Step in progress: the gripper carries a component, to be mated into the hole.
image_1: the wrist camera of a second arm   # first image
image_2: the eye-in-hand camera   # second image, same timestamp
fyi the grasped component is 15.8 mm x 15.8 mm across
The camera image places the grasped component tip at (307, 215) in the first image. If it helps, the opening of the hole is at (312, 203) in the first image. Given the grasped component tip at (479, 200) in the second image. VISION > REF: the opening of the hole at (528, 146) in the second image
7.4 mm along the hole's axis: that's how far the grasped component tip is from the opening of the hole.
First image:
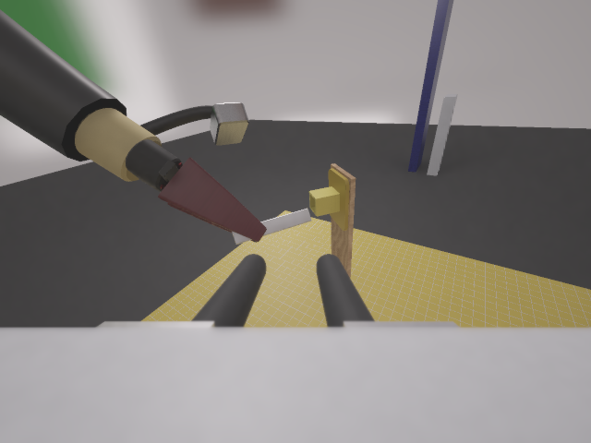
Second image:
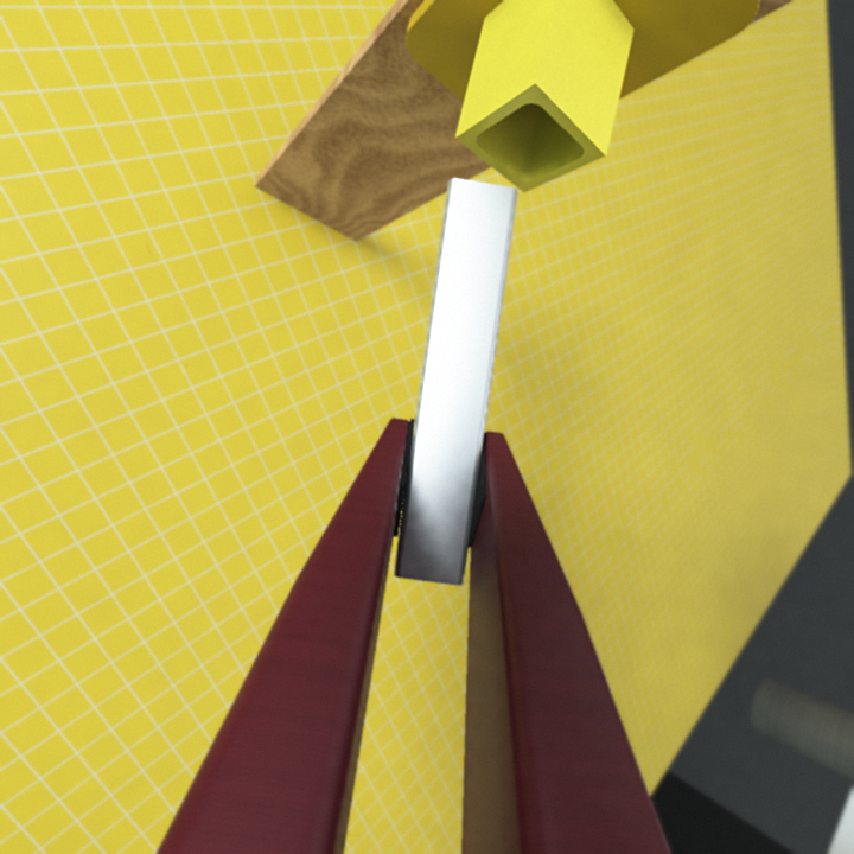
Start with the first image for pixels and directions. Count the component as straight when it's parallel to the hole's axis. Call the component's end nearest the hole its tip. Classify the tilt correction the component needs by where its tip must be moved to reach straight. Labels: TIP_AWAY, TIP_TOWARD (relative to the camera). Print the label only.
TIP_TOWARD
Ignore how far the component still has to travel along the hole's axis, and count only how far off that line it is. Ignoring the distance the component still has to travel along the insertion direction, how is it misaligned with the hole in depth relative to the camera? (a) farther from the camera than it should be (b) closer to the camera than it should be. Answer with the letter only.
a
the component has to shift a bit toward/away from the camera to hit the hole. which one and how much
toward, 6.6 mm
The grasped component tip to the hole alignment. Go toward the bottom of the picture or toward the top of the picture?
Up
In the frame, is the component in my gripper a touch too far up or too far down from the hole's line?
down
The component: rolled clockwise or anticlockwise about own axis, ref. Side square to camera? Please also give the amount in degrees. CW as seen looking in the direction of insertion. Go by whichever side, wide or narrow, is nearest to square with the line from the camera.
Can't tell exactly from this view: somewhere between 19 degrees clockwise and 17 degrees anticlockwise. A closer look or another angle would help.
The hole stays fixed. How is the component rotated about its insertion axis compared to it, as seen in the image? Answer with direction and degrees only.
counterclockwise 34 degrees
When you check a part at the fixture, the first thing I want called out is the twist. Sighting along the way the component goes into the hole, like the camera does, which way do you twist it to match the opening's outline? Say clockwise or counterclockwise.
clockwise
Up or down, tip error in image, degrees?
Up 4°
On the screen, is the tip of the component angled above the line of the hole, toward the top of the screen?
Yes
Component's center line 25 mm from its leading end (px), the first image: (288, 221)
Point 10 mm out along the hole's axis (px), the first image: (304, 205)
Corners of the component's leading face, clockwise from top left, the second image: (448, 177), (519, 188), (505, 220), (443, 211)
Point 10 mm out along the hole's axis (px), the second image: (518, 189)
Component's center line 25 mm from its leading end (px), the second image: (464, 304)
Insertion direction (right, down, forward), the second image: [0.23, -0.97, 0.08]
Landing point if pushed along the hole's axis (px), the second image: (486, 172)
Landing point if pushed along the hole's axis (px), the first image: (313, 214)
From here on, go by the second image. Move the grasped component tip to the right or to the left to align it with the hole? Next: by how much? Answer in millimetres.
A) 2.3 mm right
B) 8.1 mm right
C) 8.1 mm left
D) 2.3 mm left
B
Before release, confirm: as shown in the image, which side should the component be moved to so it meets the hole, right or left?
Right
